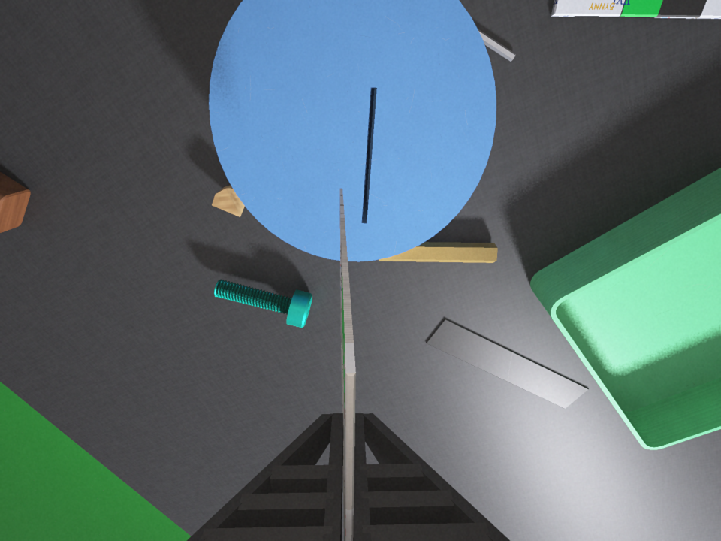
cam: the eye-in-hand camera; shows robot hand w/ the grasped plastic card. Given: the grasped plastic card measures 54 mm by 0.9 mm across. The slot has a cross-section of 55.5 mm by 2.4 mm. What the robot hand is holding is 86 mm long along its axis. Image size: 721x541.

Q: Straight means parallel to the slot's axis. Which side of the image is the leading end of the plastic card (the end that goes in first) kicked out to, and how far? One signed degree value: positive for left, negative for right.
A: 7°
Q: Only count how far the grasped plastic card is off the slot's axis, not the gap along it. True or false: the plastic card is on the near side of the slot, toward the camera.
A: False
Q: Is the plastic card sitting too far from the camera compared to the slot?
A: Yes
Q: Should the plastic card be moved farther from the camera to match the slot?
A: No
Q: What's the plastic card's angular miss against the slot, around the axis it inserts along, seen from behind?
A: 3 degrees counterclockwise
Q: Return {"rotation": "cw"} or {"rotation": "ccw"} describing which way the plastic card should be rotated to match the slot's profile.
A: {"rotation": "cw"}
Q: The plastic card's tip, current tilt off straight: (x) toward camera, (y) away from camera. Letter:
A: y
